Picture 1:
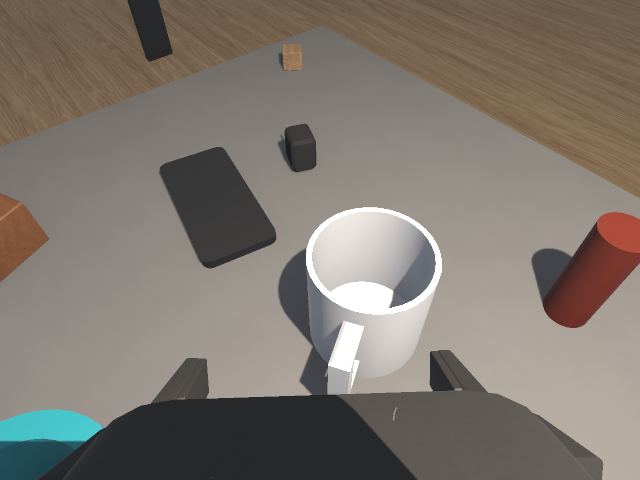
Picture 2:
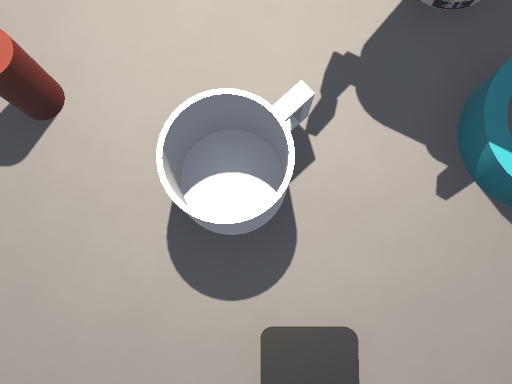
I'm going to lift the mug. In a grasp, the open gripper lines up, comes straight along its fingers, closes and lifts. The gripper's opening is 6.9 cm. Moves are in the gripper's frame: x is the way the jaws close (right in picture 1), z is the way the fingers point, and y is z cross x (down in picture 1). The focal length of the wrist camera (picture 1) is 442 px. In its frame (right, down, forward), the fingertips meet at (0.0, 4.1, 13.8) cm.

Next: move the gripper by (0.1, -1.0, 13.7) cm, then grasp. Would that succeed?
Yes

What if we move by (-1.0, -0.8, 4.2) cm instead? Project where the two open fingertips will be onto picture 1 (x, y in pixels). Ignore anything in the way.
(205, 308) and (377, 302)

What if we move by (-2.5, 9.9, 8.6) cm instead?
(211, 471) and (339, 467)
